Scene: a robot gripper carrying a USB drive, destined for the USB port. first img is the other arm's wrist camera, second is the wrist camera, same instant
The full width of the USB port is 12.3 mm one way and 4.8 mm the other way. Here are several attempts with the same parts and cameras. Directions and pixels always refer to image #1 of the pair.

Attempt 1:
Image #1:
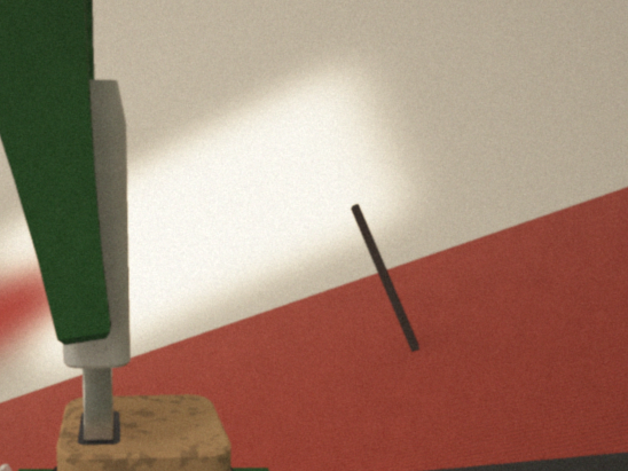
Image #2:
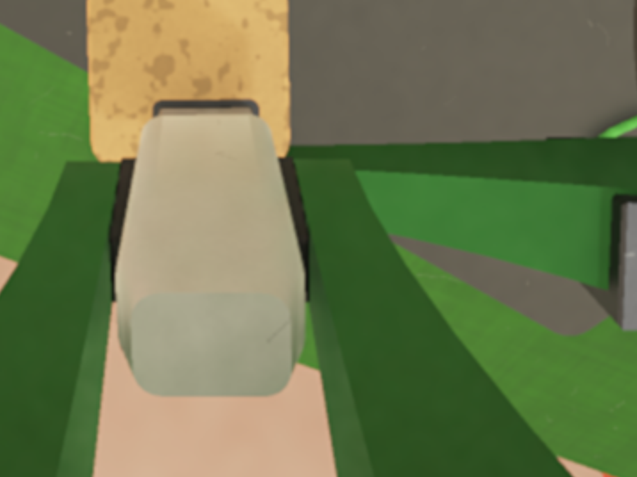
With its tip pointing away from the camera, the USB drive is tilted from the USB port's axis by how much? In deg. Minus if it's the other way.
0.0
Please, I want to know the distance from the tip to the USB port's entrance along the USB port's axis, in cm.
0.0 cm

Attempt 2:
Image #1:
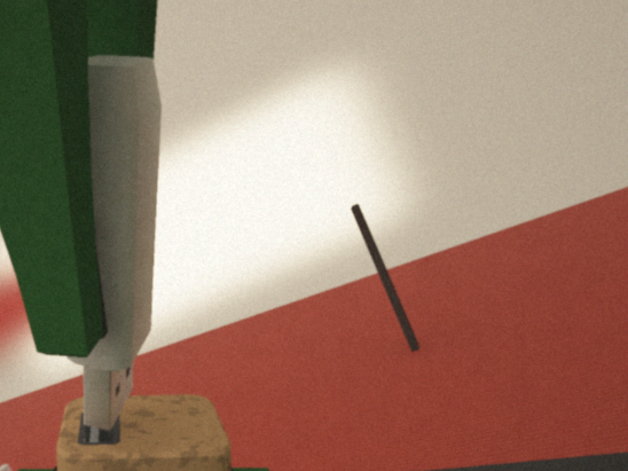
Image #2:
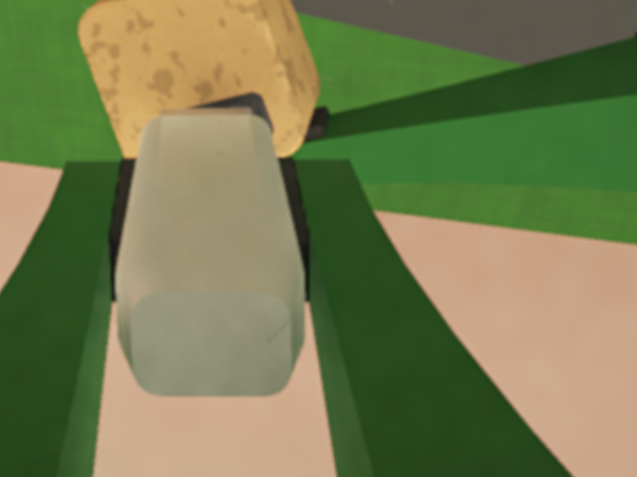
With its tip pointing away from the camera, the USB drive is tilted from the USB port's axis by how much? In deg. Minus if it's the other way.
16.3
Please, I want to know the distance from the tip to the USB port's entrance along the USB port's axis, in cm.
0.3 cm

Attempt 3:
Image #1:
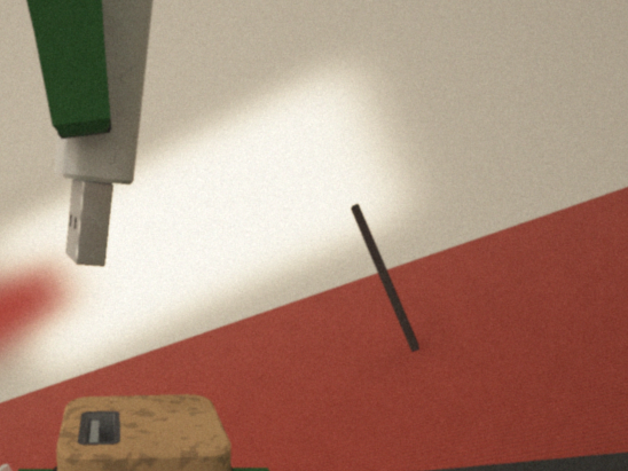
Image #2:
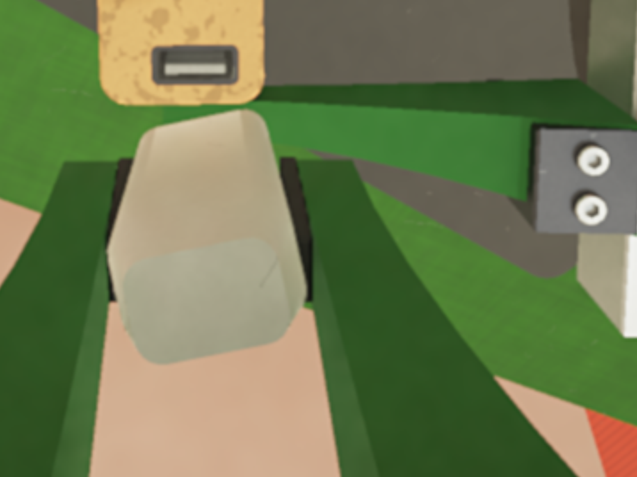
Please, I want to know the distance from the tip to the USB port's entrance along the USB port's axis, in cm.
2.8 cm

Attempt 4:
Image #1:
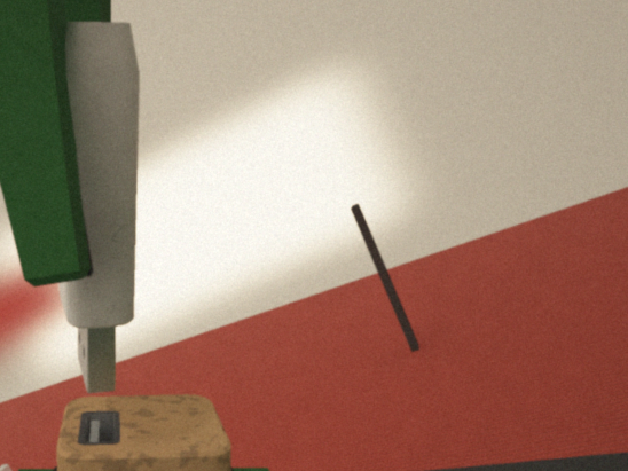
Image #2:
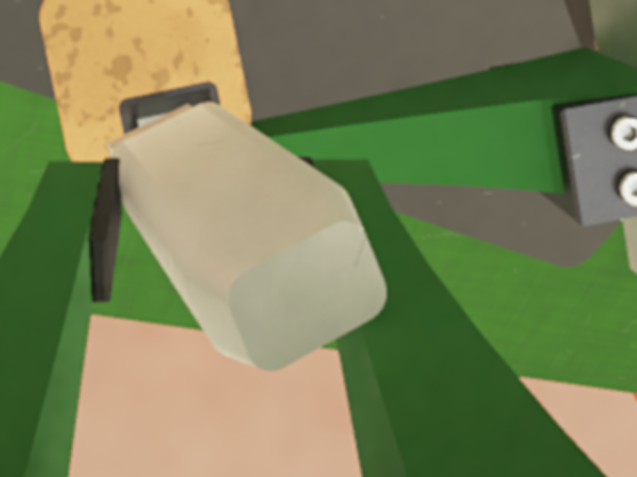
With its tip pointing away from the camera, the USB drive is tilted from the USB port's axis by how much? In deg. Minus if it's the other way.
12.6
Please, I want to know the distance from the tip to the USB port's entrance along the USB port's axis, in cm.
0.8 cm

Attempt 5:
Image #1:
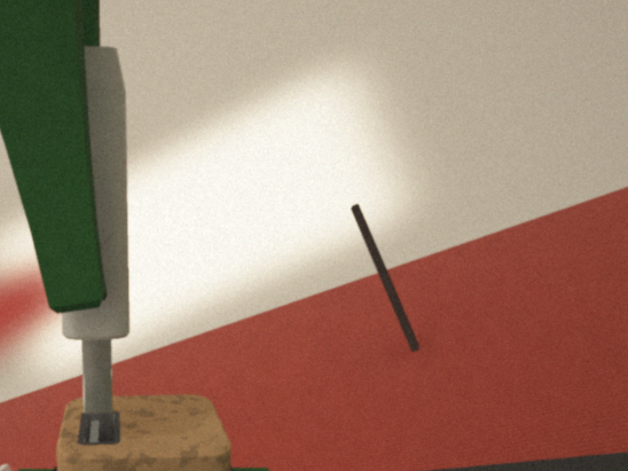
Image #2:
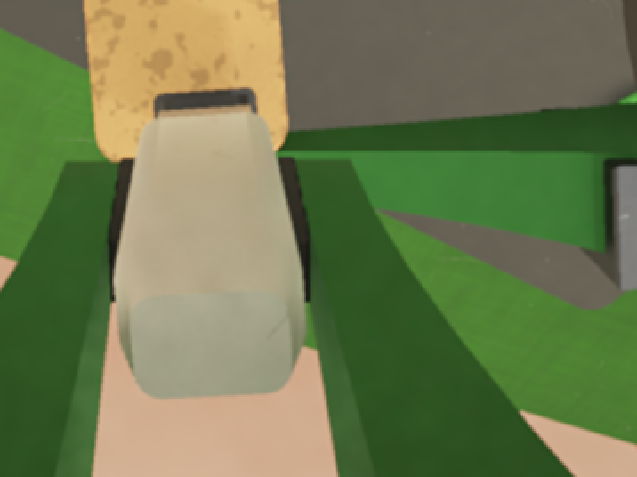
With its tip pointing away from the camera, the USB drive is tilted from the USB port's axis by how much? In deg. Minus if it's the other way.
0.1
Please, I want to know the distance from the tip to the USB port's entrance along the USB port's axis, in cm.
0.5 cm

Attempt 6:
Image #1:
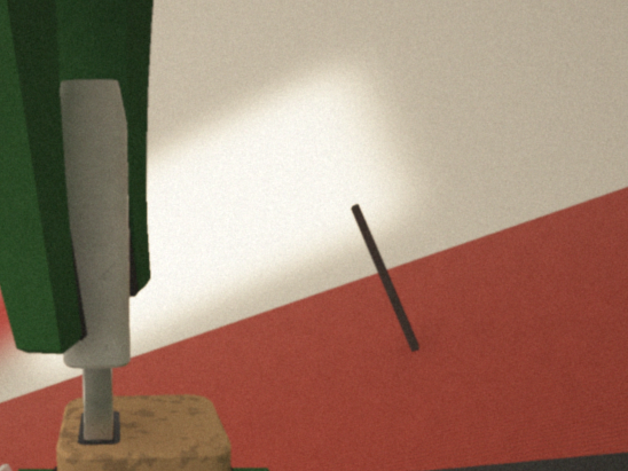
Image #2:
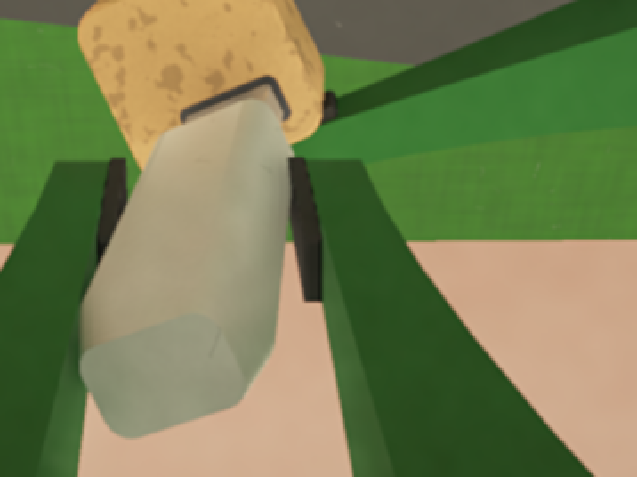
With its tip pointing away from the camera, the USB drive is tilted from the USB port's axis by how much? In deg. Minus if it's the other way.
0.1
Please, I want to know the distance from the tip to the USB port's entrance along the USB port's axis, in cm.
0.0 cm
